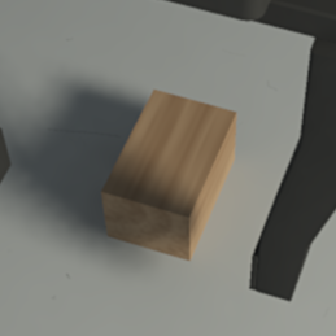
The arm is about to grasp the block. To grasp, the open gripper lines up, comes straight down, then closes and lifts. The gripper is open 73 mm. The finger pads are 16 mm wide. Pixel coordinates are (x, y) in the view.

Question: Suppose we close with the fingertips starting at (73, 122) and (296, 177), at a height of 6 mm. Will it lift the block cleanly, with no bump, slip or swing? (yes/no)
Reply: yes
